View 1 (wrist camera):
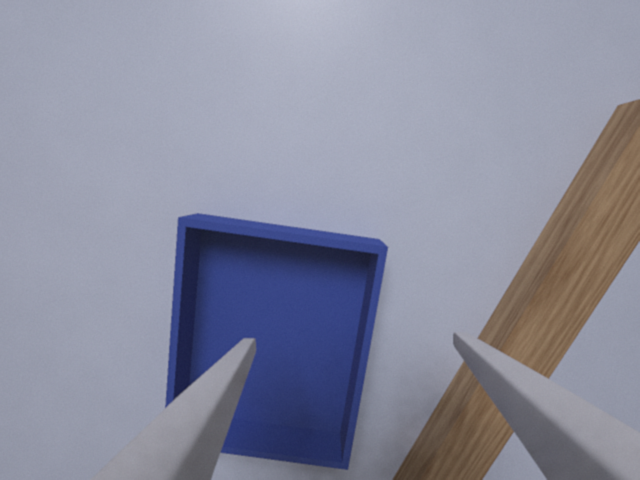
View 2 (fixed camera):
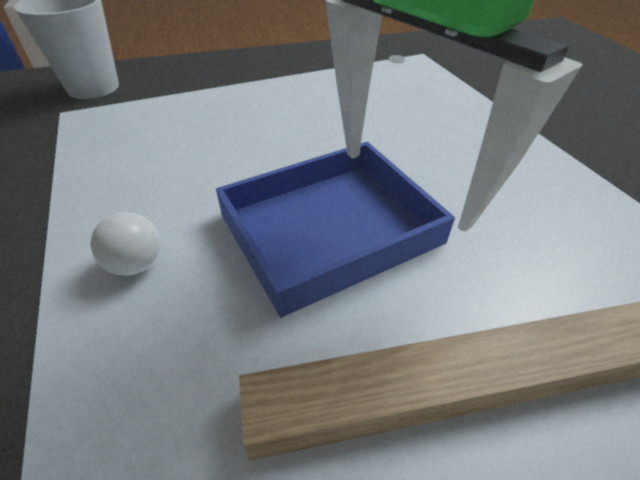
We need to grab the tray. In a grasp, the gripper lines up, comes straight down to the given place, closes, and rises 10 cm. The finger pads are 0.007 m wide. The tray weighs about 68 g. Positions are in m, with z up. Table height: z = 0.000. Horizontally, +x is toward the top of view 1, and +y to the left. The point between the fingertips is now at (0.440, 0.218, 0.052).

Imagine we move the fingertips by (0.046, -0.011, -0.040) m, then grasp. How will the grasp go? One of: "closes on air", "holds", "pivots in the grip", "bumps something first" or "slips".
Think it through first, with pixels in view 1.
Open fingertips: (289, 223) and (448, 217)
Their height above the table: 0.012 m
Way in: a finger hits the tray at (280, 232).
Answer: bumps something first

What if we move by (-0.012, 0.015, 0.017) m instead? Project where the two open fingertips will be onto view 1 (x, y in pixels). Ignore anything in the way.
(205, 396) and (427, 390)

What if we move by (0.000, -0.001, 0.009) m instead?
(252, 355) and (463, 349)

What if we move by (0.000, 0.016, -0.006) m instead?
(221, 337) and (409, 331)

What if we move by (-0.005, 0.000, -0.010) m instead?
(260, 343) and (443, 338)

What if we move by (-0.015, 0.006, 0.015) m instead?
(231, 399) and (448, 393)

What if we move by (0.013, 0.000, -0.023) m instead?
(264, 295) and (434, 289)
